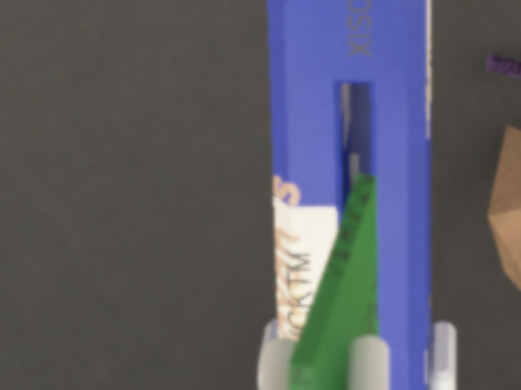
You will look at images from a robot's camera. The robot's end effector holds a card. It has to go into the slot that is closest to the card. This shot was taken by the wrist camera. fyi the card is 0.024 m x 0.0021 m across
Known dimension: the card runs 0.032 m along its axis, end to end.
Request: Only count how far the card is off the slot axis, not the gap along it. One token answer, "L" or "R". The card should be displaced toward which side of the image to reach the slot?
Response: L

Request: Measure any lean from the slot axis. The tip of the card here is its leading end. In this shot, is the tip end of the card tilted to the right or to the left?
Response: It's tilted to the right.

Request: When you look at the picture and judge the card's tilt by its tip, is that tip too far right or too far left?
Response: The tip is too far right.

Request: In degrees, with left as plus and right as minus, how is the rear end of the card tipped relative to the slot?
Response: +6°

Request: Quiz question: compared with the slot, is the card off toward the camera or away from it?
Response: Toward it

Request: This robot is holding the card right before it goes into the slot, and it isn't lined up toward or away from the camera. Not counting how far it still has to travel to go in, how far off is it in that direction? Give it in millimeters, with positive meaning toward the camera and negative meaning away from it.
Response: +3.3 mm

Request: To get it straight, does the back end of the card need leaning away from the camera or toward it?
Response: Away from the camera

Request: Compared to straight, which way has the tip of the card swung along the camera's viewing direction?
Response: Away from the camera
